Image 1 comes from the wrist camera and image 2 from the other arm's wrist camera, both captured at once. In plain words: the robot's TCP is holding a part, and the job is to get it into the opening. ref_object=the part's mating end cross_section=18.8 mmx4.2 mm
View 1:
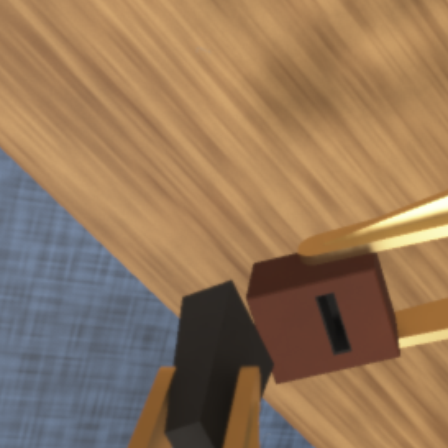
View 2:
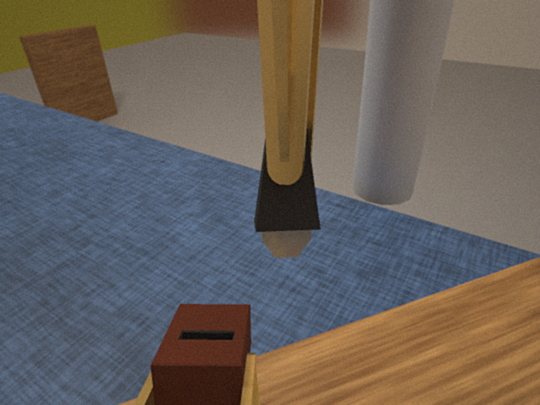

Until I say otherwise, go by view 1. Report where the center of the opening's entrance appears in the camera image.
[333, 324]

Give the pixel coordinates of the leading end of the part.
[236, 298]

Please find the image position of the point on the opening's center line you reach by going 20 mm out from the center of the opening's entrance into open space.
[333, 370]

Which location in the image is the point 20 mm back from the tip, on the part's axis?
[223, 351]

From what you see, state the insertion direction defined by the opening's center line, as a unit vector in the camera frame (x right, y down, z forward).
[0.02, -0.28, 0.96]

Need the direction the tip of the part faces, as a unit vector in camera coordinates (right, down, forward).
[0.03, -0.28, 0.96]

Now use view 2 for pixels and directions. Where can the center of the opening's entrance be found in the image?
[207, 335]

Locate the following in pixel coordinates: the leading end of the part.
[286, 256]

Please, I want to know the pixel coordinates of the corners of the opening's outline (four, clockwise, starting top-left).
[182, 331], [233, 331], [232, 338], [179, 338]

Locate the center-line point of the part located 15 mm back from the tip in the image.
[286, 220]

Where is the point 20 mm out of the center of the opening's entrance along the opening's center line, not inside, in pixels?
[204, 286]

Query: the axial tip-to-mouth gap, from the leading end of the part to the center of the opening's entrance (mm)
24.2

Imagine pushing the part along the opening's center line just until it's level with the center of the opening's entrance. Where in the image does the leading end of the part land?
[285, 310]

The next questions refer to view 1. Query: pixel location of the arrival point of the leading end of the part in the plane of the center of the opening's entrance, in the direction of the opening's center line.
[248, 249]

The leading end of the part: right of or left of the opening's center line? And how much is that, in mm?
26.3 mm left

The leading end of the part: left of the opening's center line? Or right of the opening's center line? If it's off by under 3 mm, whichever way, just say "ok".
left

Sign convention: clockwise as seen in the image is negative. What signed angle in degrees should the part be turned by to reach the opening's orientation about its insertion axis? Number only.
-7

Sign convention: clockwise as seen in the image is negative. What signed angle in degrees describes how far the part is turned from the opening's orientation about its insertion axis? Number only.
7

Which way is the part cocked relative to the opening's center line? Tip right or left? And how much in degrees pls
0 degrees

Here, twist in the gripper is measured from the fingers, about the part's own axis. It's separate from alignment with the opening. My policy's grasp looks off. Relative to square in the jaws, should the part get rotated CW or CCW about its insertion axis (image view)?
CW

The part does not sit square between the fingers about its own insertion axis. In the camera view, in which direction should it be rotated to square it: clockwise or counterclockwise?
Clockwise

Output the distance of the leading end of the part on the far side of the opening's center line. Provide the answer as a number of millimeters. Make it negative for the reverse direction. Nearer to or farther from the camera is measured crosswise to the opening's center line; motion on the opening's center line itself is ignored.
-21.1

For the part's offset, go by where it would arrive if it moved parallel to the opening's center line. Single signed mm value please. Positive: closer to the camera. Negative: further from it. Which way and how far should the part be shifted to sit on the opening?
-21.1

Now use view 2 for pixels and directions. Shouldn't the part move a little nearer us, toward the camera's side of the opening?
Yes

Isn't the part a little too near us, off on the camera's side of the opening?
No
